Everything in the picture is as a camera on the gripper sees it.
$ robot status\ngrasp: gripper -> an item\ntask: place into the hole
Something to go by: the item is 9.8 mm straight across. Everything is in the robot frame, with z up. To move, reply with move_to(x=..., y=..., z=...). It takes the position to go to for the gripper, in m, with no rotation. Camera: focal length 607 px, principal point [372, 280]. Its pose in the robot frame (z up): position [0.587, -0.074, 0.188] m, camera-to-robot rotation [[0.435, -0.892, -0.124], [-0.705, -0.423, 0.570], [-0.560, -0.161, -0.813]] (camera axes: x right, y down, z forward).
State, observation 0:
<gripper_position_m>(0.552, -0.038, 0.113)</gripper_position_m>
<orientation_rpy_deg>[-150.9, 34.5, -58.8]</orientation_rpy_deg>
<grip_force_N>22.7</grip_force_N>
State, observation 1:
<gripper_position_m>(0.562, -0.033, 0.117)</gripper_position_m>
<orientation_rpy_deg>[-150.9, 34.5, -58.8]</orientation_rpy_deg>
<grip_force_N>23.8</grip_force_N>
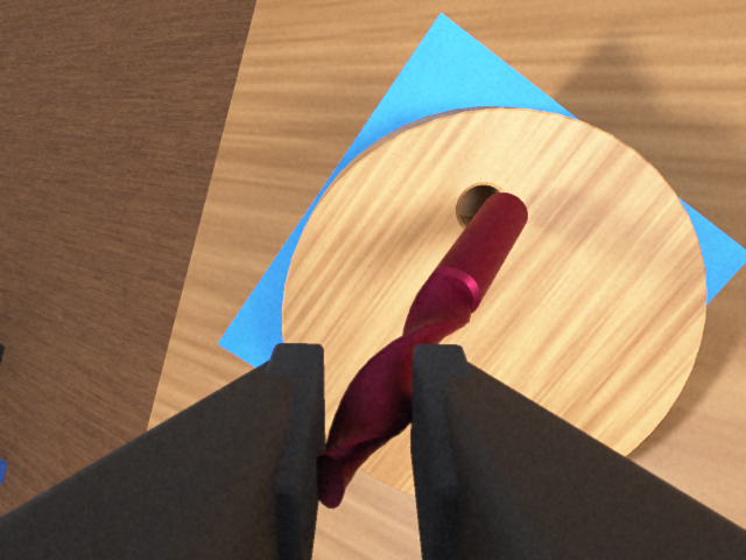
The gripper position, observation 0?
(0.552, -0.038, 0.113)
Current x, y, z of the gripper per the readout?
(0.562, -0.033, 0.117)
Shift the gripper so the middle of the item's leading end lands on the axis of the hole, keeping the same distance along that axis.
move_to(x=0.560, y=-0.031, z=0.118)
